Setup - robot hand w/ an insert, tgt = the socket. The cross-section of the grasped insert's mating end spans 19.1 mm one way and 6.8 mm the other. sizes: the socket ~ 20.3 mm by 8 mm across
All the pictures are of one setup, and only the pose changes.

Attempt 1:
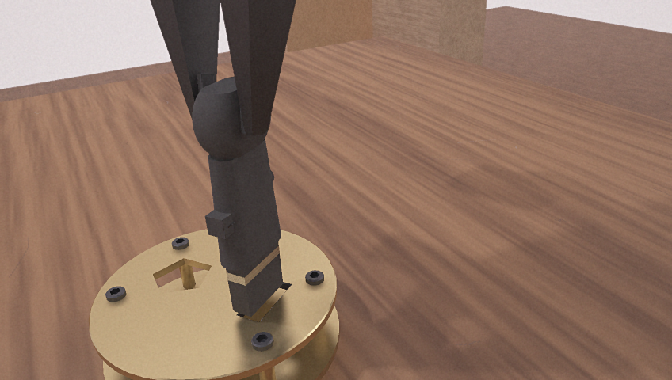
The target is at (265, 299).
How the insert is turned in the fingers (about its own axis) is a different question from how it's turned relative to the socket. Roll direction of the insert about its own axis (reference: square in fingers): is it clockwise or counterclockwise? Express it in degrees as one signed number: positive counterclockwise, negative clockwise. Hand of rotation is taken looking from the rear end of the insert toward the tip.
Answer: 14
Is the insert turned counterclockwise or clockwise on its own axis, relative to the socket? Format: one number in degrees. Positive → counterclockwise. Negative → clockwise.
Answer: -2
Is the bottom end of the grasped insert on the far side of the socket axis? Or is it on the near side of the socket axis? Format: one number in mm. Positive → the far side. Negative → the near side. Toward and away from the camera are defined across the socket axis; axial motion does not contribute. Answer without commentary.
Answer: -1.4
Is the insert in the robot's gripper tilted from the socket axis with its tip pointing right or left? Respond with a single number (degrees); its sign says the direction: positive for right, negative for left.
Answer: 0
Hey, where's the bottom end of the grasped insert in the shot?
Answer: (259, 297)
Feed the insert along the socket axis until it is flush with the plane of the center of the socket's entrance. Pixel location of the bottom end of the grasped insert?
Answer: (259, 302)

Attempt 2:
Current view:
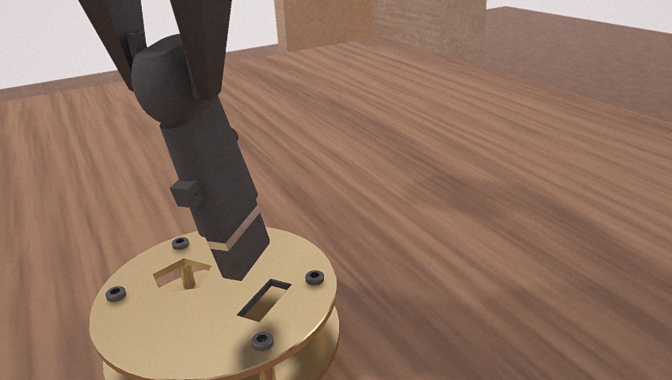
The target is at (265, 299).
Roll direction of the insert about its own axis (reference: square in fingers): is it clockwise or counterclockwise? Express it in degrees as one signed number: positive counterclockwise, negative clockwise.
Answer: 0
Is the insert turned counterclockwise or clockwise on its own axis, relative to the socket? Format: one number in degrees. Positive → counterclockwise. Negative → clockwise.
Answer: 1
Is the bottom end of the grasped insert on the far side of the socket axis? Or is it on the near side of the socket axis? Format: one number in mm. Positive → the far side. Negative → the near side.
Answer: 0.8
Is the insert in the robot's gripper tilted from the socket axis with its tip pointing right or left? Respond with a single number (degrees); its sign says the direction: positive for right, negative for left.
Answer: 10
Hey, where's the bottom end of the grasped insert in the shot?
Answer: (247, 260)
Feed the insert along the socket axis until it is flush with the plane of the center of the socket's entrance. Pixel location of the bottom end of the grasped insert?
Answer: (253, 299)

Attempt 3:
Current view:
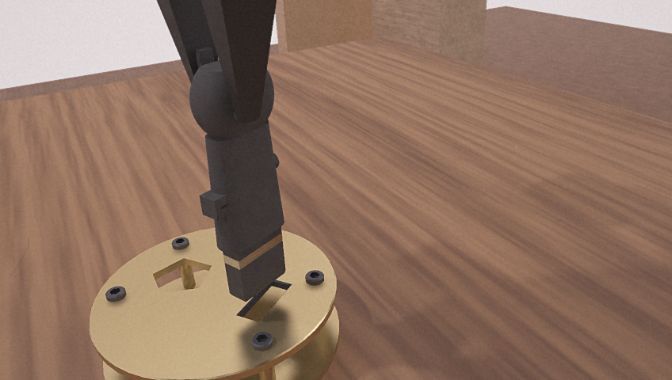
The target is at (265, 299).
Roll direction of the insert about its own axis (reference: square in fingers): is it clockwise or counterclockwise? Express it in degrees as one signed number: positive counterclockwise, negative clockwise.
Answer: 16
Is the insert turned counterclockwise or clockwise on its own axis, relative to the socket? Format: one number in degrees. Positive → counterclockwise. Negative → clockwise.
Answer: -11
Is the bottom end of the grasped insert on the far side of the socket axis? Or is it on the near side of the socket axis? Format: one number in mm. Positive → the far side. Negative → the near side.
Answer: -1.7
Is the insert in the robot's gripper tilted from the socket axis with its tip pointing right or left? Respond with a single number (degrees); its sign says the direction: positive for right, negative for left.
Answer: 0
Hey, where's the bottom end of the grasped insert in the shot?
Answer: (258, 283)
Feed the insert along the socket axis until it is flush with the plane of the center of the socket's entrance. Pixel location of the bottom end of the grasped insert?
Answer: (261, 302)

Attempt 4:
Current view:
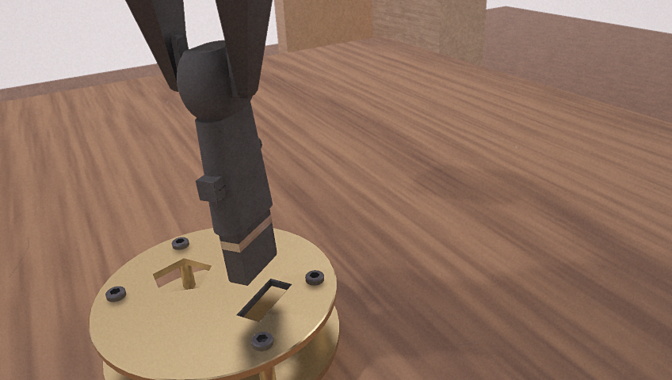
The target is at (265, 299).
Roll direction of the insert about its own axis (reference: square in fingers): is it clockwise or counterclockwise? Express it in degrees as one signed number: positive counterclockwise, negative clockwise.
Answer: 0
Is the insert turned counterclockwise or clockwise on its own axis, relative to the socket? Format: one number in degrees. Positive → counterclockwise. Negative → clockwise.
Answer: 1
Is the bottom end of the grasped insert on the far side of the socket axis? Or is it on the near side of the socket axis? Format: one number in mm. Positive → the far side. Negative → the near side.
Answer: 2.2
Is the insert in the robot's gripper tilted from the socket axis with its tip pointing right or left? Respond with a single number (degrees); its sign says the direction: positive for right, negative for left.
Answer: 2
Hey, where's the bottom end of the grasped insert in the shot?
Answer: (254, 268)
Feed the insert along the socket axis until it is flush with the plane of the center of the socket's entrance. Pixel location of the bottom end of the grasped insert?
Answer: (258, 296)

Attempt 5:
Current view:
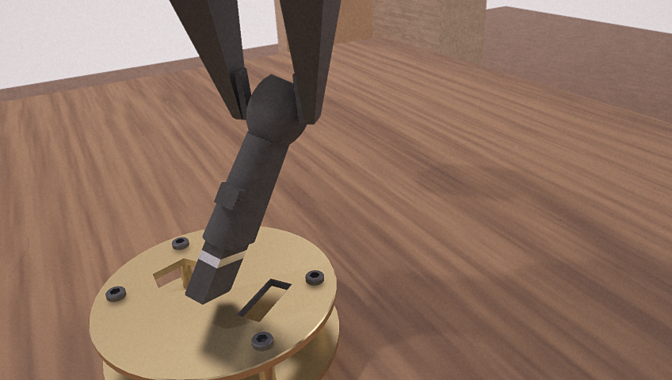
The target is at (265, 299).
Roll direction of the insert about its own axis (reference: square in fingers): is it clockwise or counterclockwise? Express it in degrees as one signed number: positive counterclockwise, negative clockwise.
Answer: 4
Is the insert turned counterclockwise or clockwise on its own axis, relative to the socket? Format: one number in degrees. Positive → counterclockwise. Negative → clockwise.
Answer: 6
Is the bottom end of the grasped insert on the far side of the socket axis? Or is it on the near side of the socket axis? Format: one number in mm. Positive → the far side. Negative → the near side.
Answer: -0.2
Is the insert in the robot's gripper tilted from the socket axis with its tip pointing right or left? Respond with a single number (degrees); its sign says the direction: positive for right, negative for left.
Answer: -29
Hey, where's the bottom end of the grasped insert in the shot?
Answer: (208, 293)
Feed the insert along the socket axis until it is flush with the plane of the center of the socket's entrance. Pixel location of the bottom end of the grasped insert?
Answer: (211, 310)

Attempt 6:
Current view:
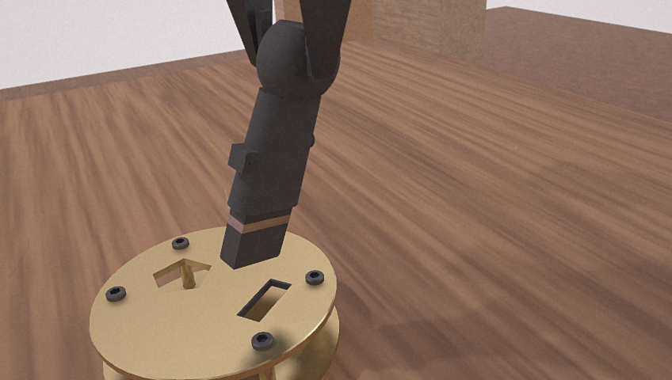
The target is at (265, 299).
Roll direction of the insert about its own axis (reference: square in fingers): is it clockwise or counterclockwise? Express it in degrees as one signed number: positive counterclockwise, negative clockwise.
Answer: 0
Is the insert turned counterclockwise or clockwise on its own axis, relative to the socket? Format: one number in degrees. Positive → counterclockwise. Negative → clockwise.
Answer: -16
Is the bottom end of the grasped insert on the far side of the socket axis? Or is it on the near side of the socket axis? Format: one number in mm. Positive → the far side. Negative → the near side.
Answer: -3.3
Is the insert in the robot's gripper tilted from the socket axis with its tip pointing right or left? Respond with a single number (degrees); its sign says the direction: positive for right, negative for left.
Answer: -19
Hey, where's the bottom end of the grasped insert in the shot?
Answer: (250, 257)
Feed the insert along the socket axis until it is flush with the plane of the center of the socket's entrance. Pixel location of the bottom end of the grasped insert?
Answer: (257, 306)

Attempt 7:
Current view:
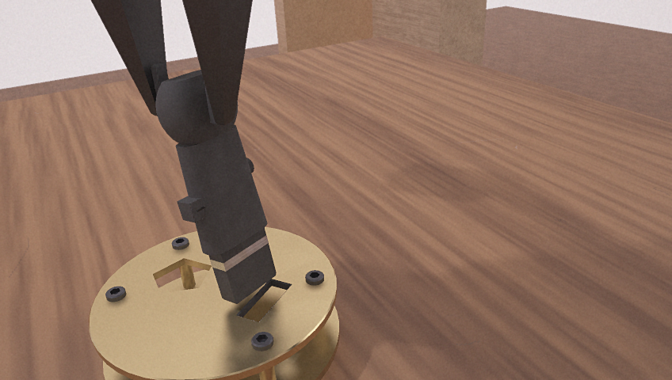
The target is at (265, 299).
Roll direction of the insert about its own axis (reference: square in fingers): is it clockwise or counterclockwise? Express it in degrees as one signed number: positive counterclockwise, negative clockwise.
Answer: -12
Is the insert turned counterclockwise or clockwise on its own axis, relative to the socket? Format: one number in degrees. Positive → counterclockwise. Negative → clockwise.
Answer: -12
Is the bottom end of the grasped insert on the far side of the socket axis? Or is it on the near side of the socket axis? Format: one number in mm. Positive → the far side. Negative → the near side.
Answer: 3.3
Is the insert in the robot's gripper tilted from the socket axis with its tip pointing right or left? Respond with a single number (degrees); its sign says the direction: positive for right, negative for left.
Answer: 7
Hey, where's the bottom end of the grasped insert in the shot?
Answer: (250, 287)
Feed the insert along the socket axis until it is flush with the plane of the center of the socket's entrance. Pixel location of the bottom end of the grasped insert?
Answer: (251, 295)

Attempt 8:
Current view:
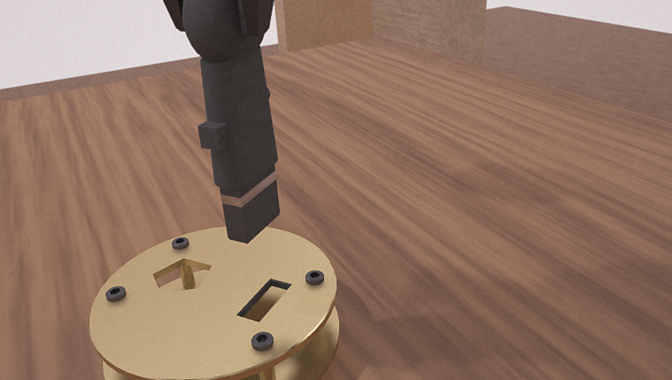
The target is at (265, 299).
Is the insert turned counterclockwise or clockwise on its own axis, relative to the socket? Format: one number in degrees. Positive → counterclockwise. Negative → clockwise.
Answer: 0
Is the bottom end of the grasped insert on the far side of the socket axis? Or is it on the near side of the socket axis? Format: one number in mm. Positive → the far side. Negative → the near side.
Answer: 0.0
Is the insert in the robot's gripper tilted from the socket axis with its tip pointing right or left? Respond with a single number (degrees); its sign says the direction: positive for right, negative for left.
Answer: 0
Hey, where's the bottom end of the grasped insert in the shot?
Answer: (255, 226)
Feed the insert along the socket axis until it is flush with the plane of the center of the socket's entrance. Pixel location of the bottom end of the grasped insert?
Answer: (265, 299)
